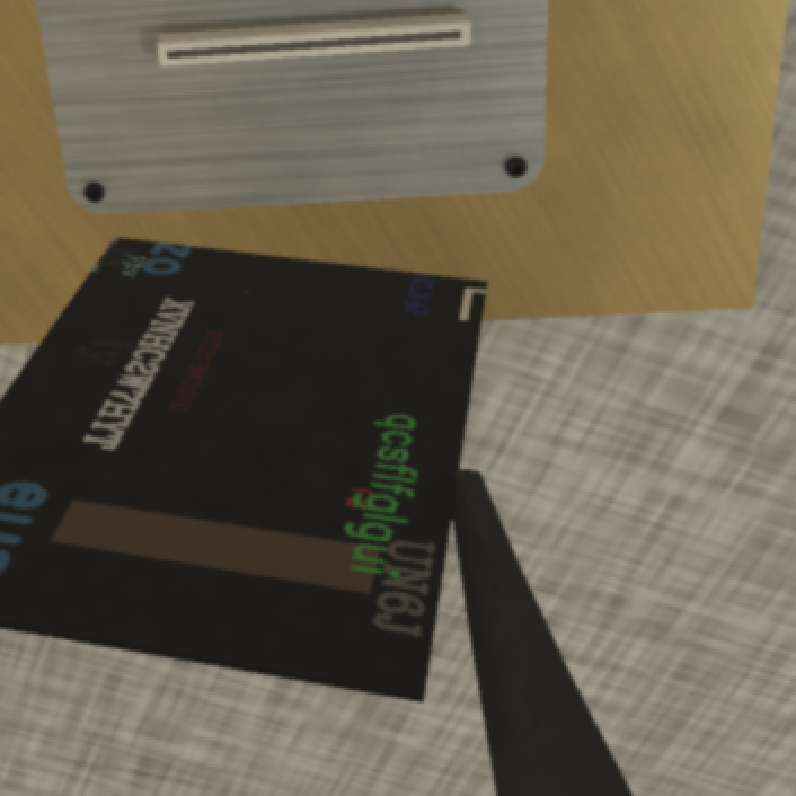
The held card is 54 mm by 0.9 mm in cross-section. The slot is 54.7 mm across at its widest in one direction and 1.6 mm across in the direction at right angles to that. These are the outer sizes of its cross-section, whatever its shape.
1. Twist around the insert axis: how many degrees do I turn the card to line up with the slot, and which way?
6.2°, counterclockwise
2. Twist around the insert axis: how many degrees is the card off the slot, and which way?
6.2°, clockwise
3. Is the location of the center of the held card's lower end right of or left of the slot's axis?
left
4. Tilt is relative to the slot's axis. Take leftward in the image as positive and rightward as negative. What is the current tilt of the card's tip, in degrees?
-9.5°
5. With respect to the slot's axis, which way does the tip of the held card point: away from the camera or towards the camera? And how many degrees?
away, 5.0 degrees
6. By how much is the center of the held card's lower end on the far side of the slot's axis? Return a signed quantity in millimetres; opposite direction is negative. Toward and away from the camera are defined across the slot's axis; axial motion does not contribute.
+2.0
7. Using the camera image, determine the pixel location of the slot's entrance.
(312, 44)
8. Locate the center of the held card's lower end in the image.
(297, 260)
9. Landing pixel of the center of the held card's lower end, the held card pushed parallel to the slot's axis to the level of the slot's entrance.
(303, 54)
